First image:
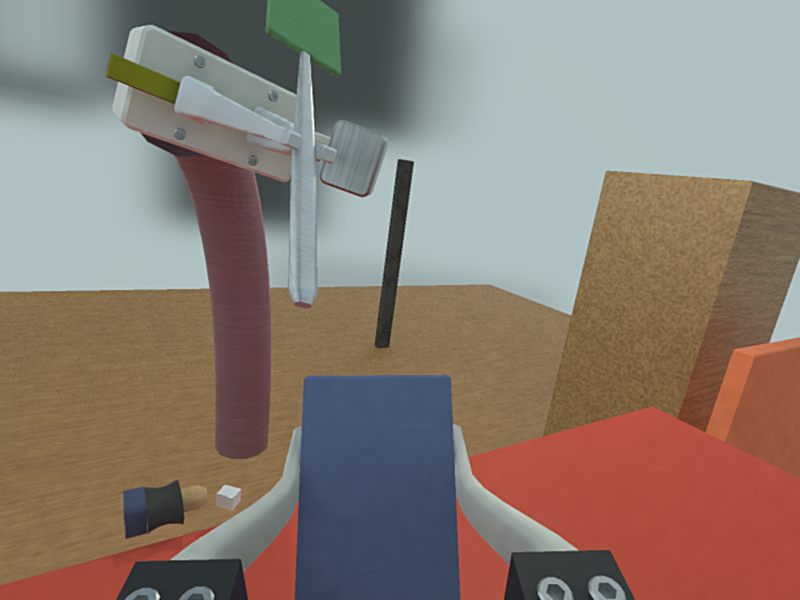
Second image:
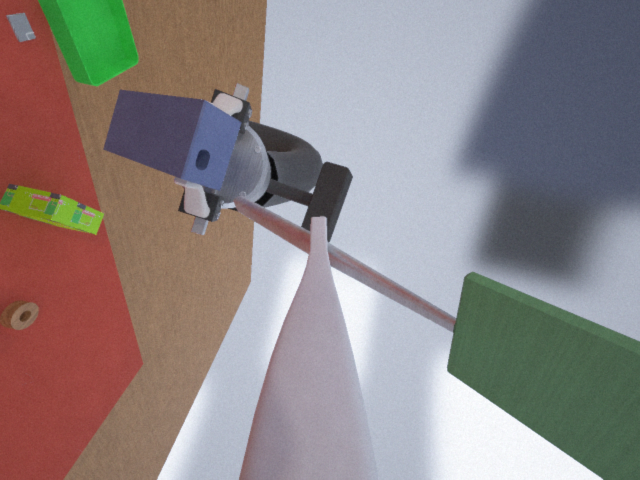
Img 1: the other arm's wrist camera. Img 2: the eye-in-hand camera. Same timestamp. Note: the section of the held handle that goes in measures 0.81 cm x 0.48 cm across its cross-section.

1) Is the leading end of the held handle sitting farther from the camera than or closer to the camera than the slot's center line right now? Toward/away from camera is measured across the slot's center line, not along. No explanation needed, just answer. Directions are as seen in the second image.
Farther
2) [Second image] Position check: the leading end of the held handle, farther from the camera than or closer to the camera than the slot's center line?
Farther
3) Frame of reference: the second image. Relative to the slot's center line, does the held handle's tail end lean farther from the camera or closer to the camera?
Closer
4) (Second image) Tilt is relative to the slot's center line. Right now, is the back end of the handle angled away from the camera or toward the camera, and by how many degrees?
Toward the camera, 12 degrees
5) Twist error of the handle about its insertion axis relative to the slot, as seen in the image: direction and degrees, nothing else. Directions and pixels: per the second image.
counterclockwise 39°
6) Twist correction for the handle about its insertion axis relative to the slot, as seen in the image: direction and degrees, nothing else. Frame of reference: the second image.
clockwise 39°
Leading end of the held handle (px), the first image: (302, 305)
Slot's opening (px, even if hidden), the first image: (353, 381)
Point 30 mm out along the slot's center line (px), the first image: (355, 276)
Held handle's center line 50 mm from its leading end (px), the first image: (304, 163)
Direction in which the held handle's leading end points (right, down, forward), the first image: [0.09, 0.88, -0.47]
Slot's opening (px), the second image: (202, 159)
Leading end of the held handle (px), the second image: (237, 202)
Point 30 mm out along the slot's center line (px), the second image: (247, 173)
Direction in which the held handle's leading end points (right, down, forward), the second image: [-0.65, -0.35, 0.67]
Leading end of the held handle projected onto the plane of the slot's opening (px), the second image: (211, 192)
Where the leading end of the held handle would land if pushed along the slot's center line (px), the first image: (299, 377)
